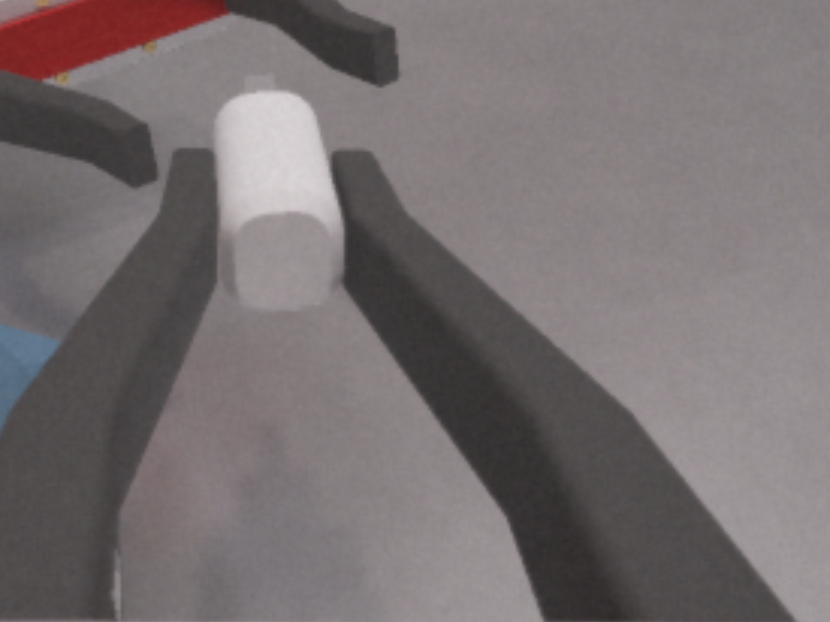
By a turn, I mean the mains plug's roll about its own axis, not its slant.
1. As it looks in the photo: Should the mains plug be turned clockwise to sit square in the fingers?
yes
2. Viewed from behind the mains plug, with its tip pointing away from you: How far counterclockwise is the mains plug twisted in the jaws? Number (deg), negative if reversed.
6.0
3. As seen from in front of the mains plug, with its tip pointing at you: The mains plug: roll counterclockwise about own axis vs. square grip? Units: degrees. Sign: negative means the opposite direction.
-6.0
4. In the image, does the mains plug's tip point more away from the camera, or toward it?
away
